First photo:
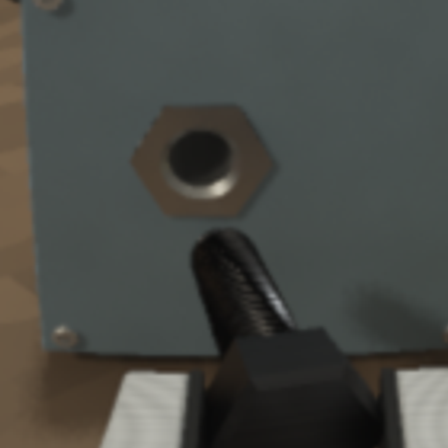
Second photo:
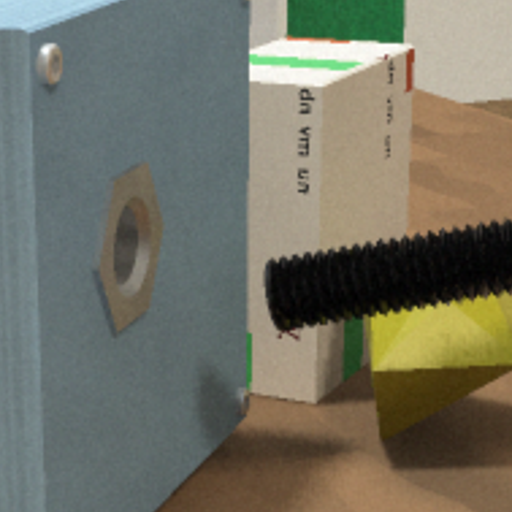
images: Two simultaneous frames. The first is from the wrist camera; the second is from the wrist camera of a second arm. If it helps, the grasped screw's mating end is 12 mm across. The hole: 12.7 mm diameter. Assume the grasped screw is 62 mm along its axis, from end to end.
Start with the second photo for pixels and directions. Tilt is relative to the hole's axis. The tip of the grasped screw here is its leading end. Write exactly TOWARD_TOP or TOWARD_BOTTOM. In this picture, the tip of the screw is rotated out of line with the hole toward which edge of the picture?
TOWARD_BOTTOM

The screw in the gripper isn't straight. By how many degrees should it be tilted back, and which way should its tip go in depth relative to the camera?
2°, tip away from the camera

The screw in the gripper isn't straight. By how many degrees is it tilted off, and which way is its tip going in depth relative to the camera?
2°, tip toward the camera

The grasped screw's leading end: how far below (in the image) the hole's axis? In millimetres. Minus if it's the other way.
6

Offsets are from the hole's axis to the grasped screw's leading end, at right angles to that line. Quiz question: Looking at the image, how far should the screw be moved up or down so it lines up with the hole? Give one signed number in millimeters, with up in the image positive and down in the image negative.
+6 mm

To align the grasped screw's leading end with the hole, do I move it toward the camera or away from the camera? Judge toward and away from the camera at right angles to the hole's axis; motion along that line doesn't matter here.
Toward

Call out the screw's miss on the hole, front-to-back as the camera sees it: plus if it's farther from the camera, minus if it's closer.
+6 mm
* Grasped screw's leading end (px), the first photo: [223, 257]
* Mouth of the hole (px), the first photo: [201, 163]
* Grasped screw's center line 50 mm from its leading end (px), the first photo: [281, 394]
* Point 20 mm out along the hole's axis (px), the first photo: [201, 217]
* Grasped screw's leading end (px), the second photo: [274, 295]
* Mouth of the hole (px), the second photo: [132, 246]
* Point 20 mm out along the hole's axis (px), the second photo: [253, 257]
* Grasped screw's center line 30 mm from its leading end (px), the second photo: [466, 263]
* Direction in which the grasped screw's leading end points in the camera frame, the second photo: [-0.93, 0.13, 0.34]
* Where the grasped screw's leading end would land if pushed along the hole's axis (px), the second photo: [142, 283]
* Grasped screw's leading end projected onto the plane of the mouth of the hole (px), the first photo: [219, 194]
